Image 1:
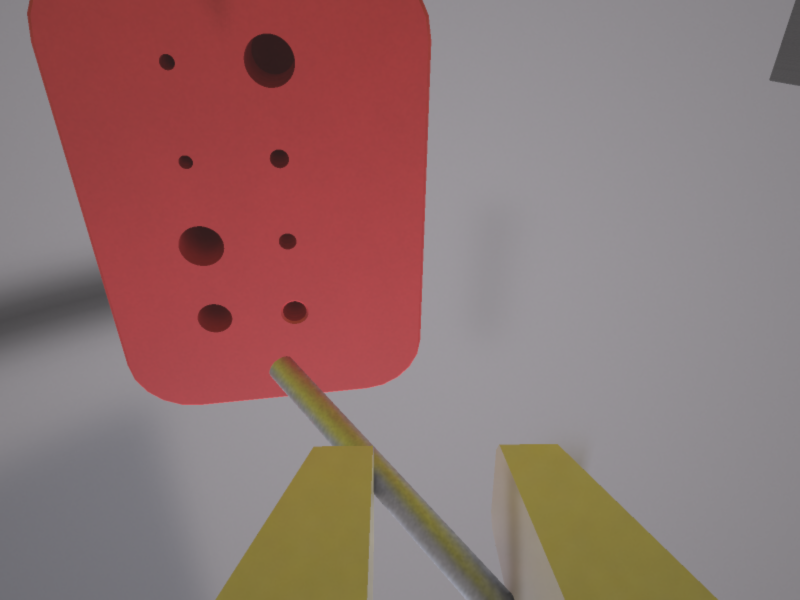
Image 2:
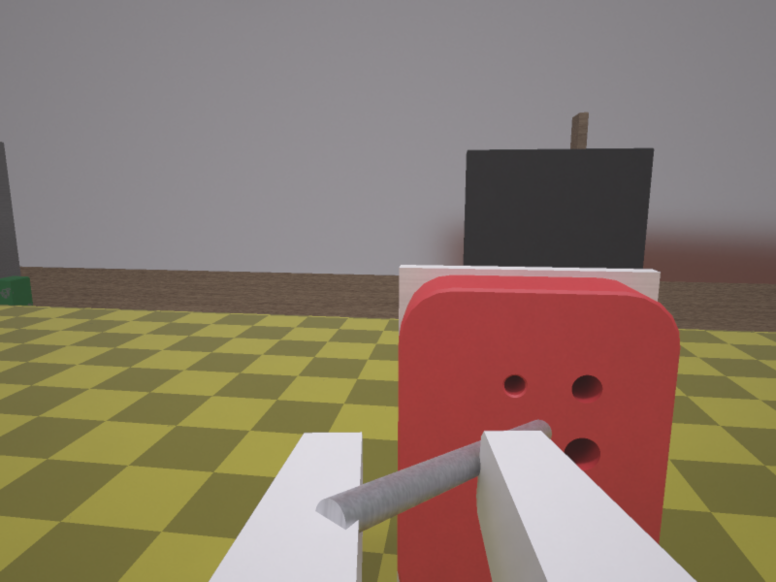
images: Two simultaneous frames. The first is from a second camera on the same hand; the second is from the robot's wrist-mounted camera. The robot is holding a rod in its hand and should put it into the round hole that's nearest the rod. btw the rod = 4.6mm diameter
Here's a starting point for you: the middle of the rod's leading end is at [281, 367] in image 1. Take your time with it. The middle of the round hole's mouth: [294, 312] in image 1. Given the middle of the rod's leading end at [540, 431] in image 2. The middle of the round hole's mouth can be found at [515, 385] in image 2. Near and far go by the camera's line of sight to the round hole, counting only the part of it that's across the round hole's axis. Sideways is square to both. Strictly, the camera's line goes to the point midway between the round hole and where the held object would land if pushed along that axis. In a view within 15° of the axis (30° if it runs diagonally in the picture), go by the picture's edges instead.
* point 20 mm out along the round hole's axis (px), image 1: [294, 371]
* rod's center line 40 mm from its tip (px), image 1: [445, 548]
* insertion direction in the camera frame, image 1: [-0.17, -0.49, 0.86]
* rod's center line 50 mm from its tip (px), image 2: [370, 503]
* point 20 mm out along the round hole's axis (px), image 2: [528, 424]
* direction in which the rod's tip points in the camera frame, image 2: [0.63, 0.05, 0.78]
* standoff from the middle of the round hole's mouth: 20 mm
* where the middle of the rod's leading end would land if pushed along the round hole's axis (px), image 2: [524, 391]
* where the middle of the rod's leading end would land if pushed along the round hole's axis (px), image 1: [283, 307]

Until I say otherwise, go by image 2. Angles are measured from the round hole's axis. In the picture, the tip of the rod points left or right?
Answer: right

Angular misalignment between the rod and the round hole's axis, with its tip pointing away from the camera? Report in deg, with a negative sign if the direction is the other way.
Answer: 24

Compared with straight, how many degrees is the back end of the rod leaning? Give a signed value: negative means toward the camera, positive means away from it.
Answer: -24°

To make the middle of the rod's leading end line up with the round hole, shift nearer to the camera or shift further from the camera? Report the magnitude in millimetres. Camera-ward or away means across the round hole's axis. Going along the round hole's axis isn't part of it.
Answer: nearer, 2 mm

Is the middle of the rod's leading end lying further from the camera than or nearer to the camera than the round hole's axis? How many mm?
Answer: further, 2 mm
